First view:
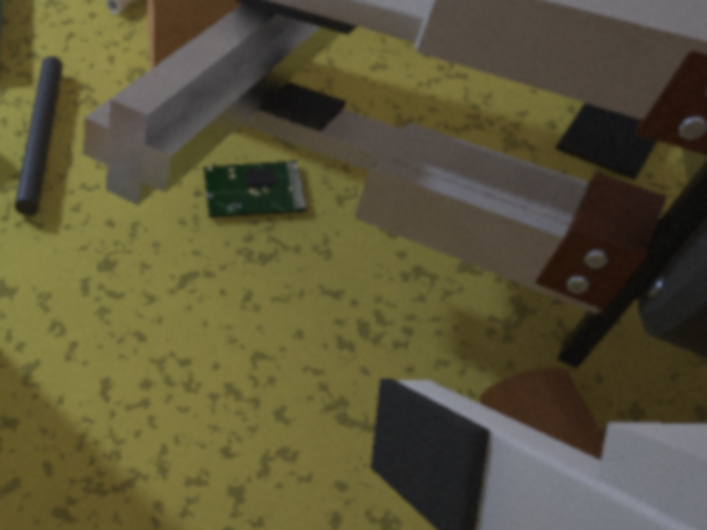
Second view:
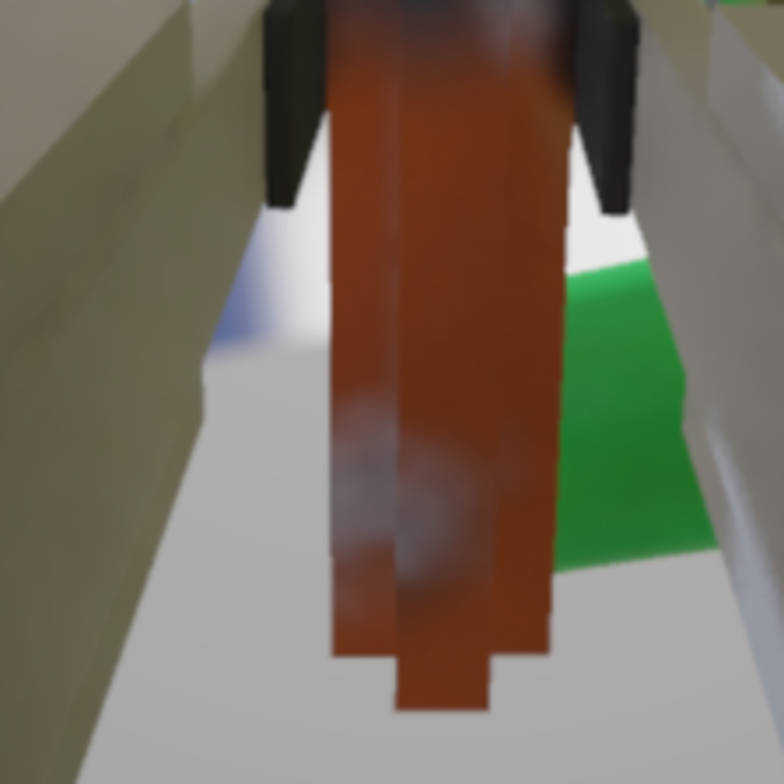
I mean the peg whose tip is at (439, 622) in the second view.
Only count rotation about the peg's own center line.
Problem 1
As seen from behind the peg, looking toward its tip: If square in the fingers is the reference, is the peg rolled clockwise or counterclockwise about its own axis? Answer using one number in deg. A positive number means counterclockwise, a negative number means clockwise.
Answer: 2
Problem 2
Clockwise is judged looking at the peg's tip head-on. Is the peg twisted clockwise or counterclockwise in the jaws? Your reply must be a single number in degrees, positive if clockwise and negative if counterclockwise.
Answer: 2
